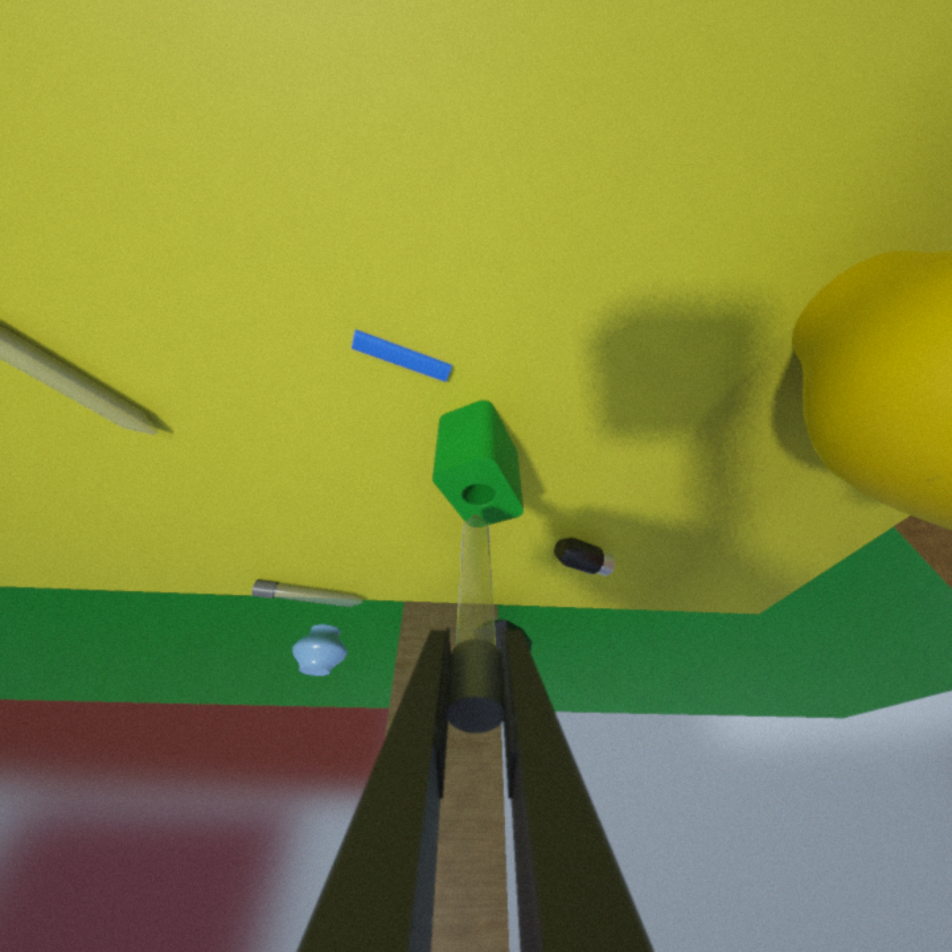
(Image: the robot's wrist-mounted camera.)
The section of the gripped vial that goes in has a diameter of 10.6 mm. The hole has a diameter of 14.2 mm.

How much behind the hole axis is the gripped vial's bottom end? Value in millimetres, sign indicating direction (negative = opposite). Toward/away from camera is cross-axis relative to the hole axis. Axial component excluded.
+4
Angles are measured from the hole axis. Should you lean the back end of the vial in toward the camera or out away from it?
away
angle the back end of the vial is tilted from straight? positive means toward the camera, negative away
+22°
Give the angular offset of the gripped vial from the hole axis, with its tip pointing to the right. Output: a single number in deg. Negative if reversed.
0
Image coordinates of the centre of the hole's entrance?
(478, 495)
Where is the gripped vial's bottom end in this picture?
(475, 517)
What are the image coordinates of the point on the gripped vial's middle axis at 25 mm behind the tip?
(475, 553)
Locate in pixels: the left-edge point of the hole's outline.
(462, 495)
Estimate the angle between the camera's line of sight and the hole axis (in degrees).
50 deg
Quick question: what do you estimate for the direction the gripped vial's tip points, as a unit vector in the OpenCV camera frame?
[0.00, -0.42, 0.91]
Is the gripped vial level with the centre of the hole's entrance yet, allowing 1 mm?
No
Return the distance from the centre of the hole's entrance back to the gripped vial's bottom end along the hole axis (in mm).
8 mm
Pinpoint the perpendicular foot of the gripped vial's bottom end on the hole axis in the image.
(478, 511)
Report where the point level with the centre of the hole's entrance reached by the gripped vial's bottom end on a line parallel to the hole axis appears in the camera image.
(475, 501)
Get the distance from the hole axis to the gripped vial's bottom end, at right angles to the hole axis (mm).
4 mm
